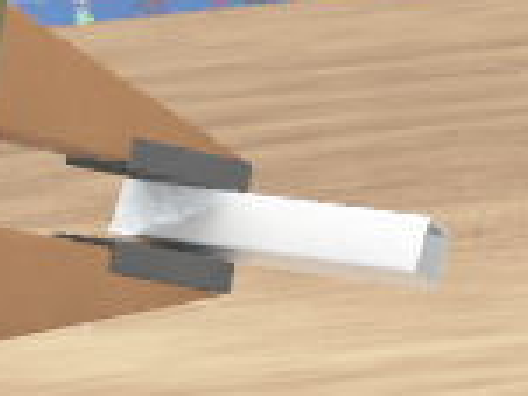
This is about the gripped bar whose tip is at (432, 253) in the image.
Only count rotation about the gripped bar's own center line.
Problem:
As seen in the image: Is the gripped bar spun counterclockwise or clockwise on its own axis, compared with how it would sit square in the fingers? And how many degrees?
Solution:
12° clockwise

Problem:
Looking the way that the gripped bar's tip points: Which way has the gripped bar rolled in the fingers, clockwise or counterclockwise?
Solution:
Counterclockwise
